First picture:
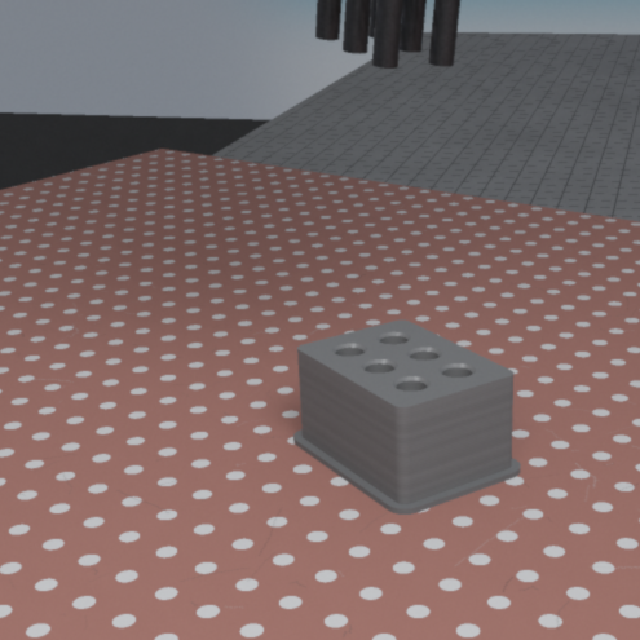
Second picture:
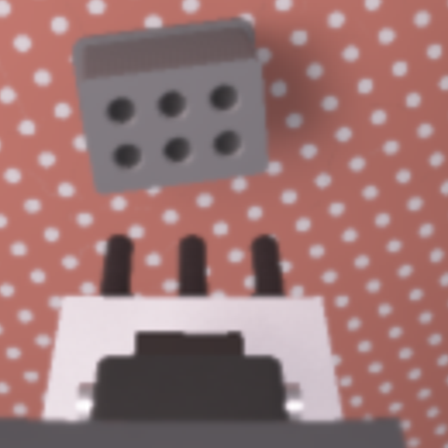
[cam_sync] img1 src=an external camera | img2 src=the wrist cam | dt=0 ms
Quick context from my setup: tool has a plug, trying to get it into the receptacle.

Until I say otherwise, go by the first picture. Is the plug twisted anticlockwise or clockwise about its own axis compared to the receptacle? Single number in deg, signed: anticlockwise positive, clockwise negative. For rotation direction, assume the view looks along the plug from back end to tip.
-5
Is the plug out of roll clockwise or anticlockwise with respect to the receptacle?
clockwise
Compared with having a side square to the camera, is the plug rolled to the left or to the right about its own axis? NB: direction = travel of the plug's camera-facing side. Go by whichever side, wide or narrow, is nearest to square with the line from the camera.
right
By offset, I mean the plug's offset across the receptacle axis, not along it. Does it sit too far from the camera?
No.
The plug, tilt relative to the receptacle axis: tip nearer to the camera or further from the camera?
further
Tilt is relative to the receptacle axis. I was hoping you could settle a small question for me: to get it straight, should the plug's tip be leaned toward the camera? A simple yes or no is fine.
Yes
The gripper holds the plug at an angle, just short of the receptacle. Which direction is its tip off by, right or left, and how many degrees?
Left, 6 degrees
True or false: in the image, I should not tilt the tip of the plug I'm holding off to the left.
True
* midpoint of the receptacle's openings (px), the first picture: [402, 359]
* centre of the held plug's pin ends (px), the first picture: [382, 50]
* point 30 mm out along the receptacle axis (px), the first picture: [400, 226]
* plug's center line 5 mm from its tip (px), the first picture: [384, 23]
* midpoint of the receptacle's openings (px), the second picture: [176, 128]
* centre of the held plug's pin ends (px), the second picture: [192, 274]
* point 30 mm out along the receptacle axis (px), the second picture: [189, 192]
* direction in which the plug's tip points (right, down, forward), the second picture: [-0.01, -0.41, 0.91]
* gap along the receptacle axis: 66.5 mm
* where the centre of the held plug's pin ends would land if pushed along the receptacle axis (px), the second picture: [162, 110]
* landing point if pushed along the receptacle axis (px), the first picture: [389, 369]
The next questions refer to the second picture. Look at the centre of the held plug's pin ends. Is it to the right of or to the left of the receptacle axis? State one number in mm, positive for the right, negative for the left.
-2.3
